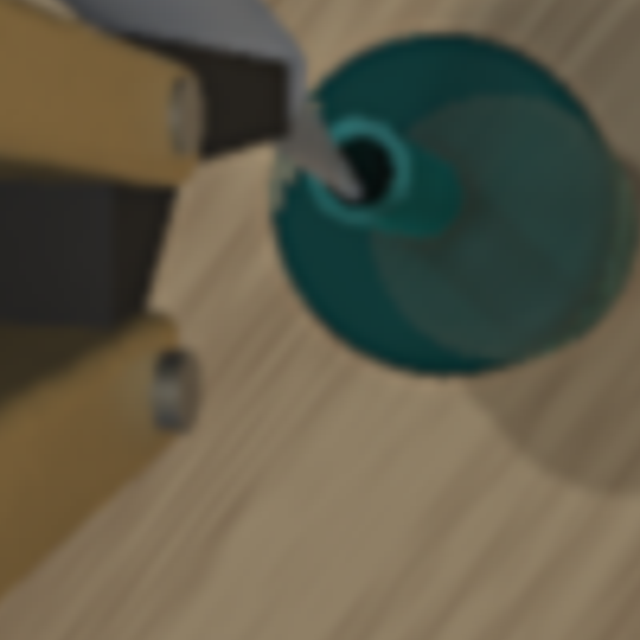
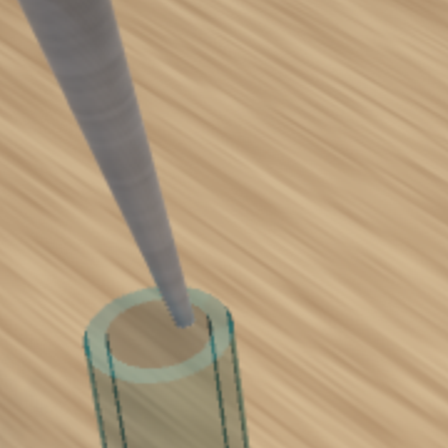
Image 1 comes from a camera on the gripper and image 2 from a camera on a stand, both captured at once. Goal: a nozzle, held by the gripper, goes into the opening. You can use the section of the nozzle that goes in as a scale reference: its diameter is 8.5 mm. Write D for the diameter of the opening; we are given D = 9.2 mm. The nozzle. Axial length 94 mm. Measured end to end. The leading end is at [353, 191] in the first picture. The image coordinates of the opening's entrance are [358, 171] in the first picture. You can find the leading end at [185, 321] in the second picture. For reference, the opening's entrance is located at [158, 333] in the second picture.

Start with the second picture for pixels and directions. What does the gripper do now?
Swing the nozzle's tail end 10° to the right and 2° nearer to the camera, pivoting on its leading end. Shift the nozzle 2.4 mm to the left and 1.1 mm further from the camera. Then slide it straight in.
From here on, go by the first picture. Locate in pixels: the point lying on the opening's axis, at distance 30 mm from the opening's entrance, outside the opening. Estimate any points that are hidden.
[300, 149]
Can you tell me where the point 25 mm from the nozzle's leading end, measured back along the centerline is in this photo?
[301, 137]
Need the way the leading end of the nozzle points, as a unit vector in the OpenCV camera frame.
[0.35, 0.34, 0.87]
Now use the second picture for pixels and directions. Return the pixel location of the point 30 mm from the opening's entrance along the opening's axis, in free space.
[114, 43]
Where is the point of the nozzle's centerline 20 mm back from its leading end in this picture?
[116, 135]
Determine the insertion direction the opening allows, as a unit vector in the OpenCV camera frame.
[0.02, 0.80, 0.60]
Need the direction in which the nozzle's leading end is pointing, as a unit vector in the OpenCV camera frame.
[0.19, 0.78, 0.59]
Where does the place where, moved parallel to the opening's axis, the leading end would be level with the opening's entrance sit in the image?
[187, 337]
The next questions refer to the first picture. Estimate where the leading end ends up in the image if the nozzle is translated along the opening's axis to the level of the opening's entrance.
[356, 192]
